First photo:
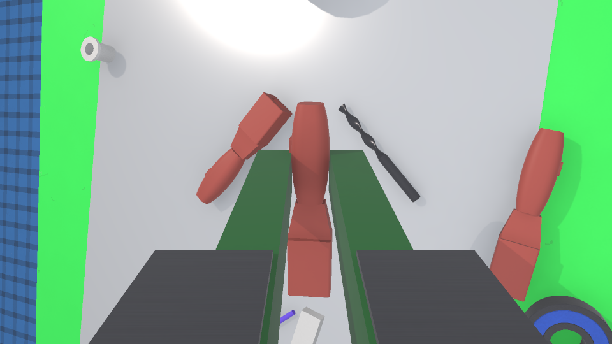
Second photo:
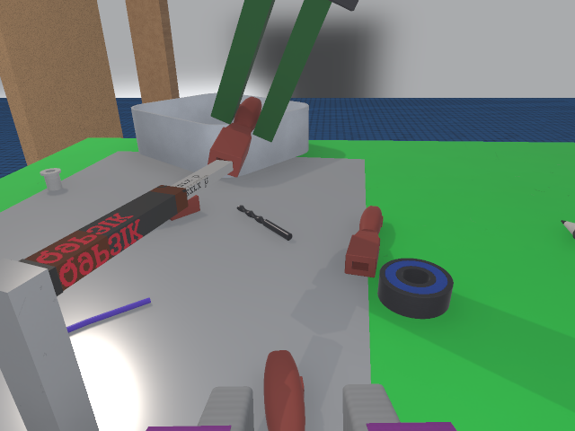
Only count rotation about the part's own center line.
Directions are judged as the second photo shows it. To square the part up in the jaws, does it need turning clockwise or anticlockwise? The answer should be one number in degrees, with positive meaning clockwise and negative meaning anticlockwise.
6
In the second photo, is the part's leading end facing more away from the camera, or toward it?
toward
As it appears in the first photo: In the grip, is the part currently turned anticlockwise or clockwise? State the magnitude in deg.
clockwise, 6°
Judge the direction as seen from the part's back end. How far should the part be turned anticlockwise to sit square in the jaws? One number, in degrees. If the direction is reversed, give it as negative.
6
